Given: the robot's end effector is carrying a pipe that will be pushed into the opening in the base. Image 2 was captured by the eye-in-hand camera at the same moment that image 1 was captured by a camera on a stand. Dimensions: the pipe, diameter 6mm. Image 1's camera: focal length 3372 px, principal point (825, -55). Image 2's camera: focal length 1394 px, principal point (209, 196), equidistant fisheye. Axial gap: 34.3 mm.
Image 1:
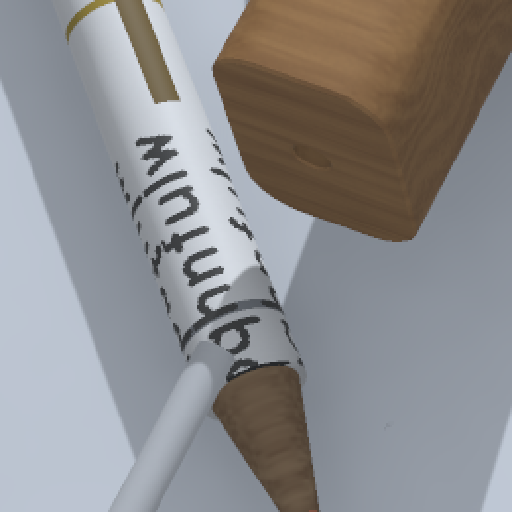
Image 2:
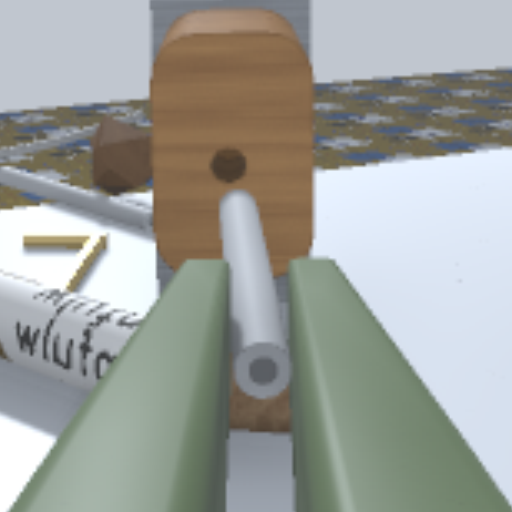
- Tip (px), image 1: (216, 352)
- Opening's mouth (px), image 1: (311, 158)
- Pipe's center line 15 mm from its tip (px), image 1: (170, 439)
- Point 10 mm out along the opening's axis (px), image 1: (281, 212)
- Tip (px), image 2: (237, 207)
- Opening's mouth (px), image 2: (228, 165)
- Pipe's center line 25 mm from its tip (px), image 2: (243, 241)
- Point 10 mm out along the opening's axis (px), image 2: (228, 176)
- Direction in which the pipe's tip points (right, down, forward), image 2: [-0.01, -0.19, 0.98]
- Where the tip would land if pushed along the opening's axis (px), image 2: (236, 166)
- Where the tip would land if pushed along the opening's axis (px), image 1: (319, 161)
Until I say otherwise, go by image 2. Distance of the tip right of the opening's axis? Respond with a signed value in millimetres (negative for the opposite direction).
1
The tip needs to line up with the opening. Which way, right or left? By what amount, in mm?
1 mm left
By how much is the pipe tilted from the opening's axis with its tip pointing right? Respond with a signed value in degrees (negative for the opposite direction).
-1.3
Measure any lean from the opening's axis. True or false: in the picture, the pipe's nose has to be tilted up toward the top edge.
True
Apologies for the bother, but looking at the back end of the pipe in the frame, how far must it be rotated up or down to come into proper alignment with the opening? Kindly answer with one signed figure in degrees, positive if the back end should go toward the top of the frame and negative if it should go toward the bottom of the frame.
-1.8°
